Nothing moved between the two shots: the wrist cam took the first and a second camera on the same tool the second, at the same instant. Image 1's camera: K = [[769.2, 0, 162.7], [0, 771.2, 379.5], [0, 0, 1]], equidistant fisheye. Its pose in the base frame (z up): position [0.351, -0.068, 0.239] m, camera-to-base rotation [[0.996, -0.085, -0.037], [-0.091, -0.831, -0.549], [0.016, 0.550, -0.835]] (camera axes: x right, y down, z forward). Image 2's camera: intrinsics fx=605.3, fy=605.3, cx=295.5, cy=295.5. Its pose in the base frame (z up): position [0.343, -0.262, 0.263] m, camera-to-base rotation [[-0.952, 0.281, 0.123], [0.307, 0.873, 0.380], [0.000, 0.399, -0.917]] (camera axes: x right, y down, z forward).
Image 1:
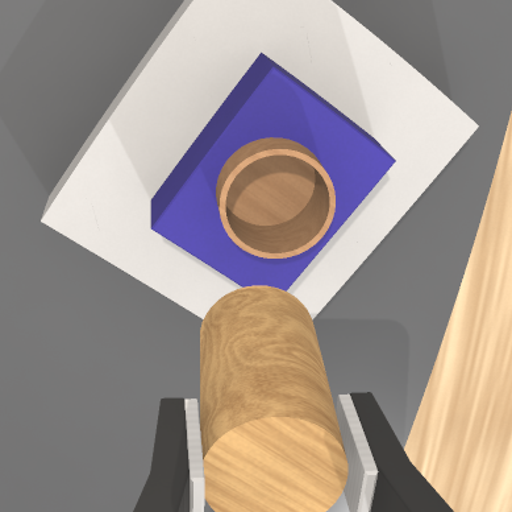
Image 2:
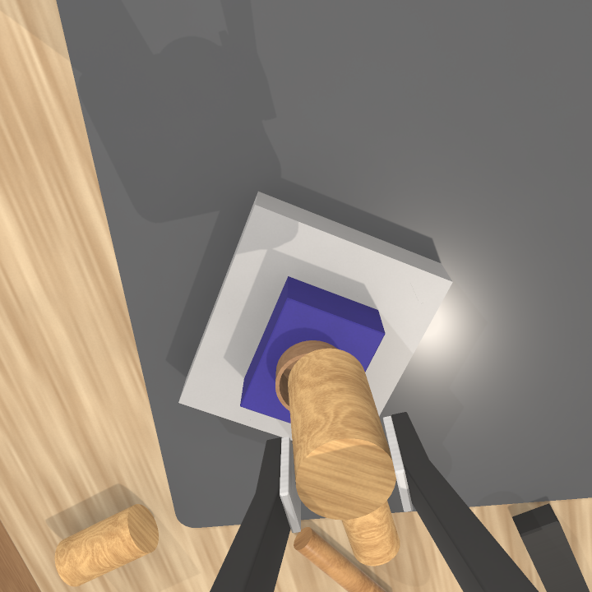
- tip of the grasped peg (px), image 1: [257, 337]
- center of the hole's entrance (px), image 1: [278, 205]
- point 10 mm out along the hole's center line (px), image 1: [284, 219]
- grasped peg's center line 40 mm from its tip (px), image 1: [270, 447]
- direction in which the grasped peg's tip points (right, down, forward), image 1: [0.04, -0.55, 0.83]
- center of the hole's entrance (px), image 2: [313, 386]
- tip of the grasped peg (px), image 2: [327, 383]
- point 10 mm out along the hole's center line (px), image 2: [313, 400]
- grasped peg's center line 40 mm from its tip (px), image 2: [342, 459]
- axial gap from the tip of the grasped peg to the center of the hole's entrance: 32.0 mm
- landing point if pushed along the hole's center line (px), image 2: [323, 338]
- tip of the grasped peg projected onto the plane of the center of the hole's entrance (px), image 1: [242, 275]
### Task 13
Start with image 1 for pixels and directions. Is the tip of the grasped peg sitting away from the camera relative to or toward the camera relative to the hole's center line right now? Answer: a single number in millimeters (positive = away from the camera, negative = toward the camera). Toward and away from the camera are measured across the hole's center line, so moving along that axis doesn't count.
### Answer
16.0
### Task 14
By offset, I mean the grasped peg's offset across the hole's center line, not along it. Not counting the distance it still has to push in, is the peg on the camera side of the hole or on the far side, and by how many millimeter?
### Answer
On the far side, 16.0 mm.
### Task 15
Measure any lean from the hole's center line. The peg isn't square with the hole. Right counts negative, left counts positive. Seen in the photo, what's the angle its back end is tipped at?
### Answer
3°
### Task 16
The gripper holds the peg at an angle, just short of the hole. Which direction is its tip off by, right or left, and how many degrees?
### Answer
Right, 3 degrees
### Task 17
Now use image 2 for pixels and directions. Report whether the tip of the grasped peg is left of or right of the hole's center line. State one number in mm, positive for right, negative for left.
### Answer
5.1
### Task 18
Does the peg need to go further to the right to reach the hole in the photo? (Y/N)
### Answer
N
